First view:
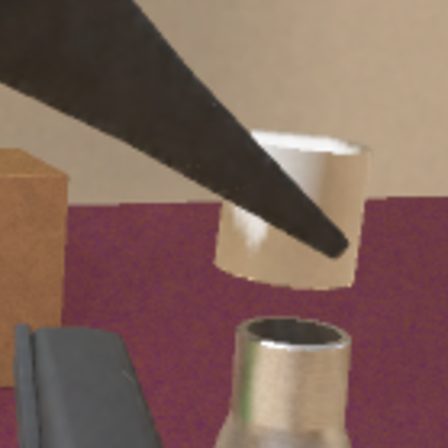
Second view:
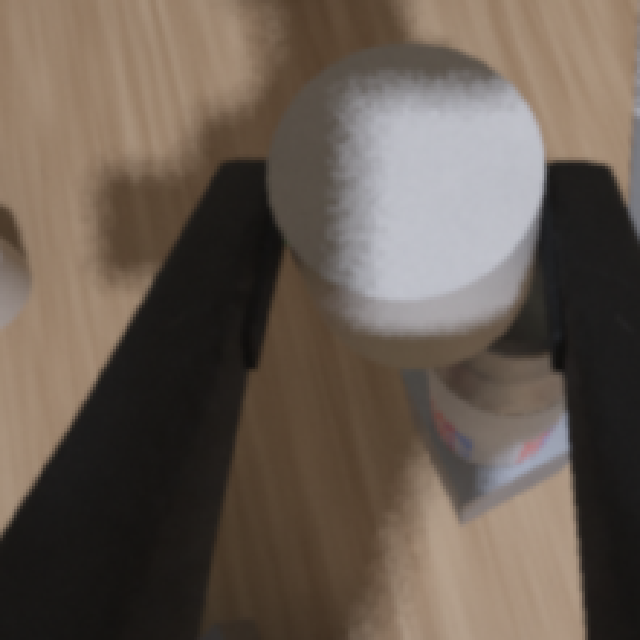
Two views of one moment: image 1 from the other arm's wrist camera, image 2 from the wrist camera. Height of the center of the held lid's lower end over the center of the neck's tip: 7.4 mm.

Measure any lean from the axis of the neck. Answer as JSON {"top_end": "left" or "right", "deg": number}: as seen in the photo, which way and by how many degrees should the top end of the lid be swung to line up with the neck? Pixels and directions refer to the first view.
{"top_end": "left", "deg": 3}
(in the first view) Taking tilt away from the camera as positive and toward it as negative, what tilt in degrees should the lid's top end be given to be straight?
-2°
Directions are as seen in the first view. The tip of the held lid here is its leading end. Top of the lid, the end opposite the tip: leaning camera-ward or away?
Away
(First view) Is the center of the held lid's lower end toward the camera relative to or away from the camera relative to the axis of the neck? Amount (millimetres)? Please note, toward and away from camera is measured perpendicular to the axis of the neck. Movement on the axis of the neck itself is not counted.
Away, 10.7 mm
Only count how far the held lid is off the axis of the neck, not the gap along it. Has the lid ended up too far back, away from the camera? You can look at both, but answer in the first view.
Yes
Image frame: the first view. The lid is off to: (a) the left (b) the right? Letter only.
a
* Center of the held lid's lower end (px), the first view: (283, 272)
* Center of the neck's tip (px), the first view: (293, 331)
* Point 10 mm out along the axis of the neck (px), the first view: (298, 273)
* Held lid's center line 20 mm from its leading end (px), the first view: (298, 158)
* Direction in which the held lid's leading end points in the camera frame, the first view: [-0.09, 0.98, 0.17]
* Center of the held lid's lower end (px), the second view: (419, 254)
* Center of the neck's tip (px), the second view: (521, 271)
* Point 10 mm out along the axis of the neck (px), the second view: (527, 245)
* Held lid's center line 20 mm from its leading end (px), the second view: (408, 177)
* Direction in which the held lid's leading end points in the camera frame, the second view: [0.03, 0.49, 0.87]
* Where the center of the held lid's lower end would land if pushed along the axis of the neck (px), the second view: (421, 273)
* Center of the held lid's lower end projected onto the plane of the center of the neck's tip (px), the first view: (279, 313)
